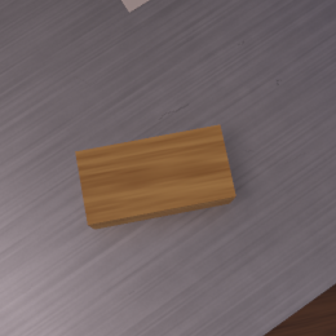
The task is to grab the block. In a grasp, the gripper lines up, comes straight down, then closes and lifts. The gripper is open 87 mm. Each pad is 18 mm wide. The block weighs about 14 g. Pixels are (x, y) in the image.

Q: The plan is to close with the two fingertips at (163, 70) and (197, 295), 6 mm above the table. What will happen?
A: It's held firmly, and lifts cleanly.
